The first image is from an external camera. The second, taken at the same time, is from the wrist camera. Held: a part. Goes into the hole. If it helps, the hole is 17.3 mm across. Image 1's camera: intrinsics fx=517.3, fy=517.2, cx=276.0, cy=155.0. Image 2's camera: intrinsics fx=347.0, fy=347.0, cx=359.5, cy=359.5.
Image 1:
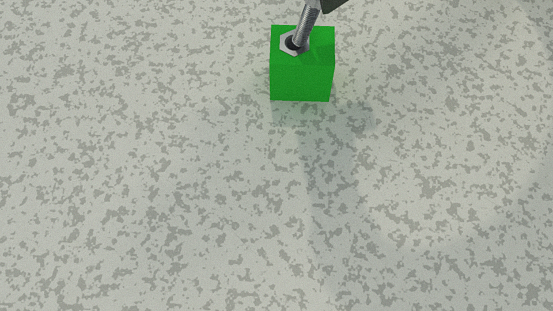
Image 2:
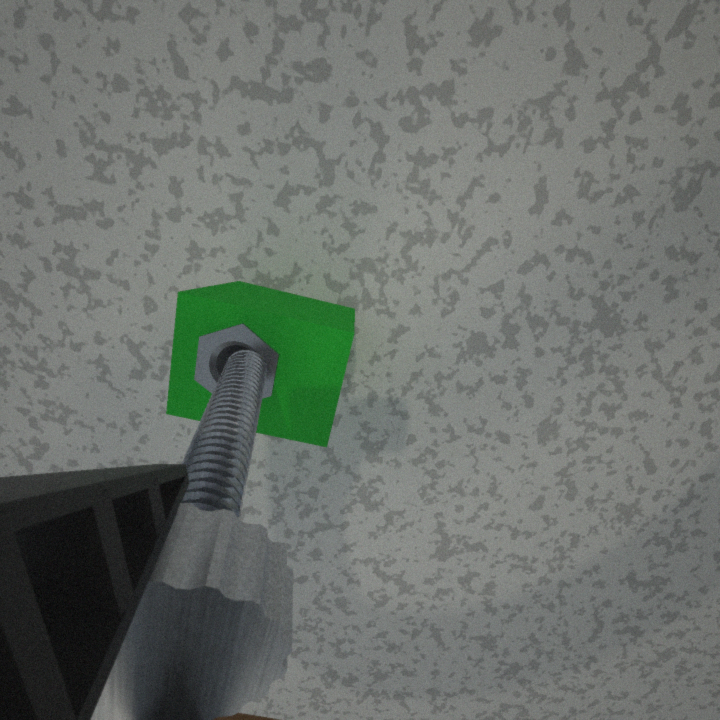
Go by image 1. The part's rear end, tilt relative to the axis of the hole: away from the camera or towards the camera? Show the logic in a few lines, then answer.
Tip at (299, 40)
50 mm back along its center line: (310, 14)
If it were straight, that would be at (301, 8)
The difference has a component of 4.6 px towards the camera
At about 0.81 px/mm, that's 4.6 / 0.81 = 5.7 mm
Its rear end leans asin(5.7 / 50) = 7° that way, so its tip points away from the camera
=> towards

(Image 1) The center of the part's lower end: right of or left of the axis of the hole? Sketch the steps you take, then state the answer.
Tip at (299, 40), hole at (294, 42)
Gap along the axis ≈ 1.7 mm
Pushed straight in, it lands at (298, 41)
Its miss has a component of 4.3 px right
Scale that way ≈ 0.94 px/mm
Offset = 4.3 / 0.94 = 4.6 mm
=> right

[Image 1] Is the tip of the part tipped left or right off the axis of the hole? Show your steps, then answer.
Tip at (299, 40)
50 mm back along its center line: (310, 14)
If it were straight, that would be at (301, 8)
The difference has a component of 9.3 px right
At about 1.03 px/mm, that's 9.3 / 1.03 = 9.0 mm
Its rear end leans asin(9.0 / 50) = 10° that way, so its tip points left
=> left

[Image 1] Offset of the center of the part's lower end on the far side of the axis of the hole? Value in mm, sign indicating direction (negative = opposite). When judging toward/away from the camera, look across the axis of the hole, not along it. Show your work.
Image 1: tip at (299, 40), hole at (294, 42)
Image 2: tip at (246, 367), hole at (236, 367)
Let g be the gap along the axis, d the offset away from image 1's camera, and s the offset to the right in image 1
s ≈ 4.6 mm
In image 1 it looks 2.4 mm out along the axis: 0.61 g + 0.79 d - 0.01 s = 2.4
In image 2 it looks -2.9 mm out along the axis: 0.43 g - 0.75 d - 0.51 s = -2.9
Solving: g = 1.8 mm, d = 1.7 mm
=> +1.7
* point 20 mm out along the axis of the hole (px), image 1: (295, 30)
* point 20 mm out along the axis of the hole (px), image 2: (216, 384)
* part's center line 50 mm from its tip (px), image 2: (221, 450)
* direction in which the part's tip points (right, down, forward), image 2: [-0.16, -0.42, 0.89]
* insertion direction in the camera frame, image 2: [-0.01, -0.28, 0.96]
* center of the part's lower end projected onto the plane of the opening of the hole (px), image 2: (248, 366)
